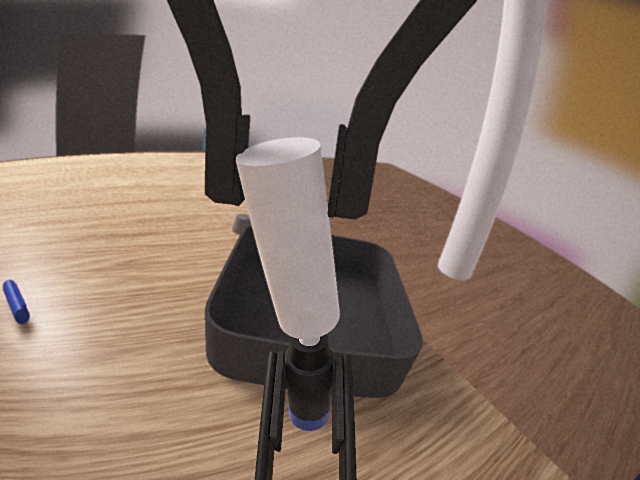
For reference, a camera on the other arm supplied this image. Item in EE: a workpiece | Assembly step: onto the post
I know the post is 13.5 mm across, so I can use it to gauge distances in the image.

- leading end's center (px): [309, 316]
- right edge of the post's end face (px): [315, 325]
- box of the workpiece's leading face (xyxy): [279, 295, 339, 339]
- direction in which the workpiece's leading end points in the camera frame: [0.11, 0.83, 0.55]
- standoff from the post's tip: 5.9 mm
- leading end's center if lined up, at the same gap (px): [309, 311]
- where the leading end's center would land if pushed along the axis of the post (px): [309, 330]
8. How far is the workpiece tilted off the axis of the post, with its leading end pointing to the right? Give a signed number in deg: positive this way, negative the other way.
8.0
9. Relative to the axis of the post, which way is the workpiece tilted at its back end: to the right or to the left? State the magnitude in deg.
8.0° left
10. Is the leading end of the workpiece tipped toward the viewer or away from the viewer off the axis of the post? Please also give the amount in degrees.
5.0° away
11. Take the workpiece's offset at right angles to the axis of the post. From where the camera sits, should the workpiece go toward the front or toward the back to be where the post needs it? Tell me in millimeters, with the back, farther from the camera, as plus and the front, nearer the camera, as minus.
+2.1 mm
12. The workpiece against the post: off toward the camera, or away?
toward the camera
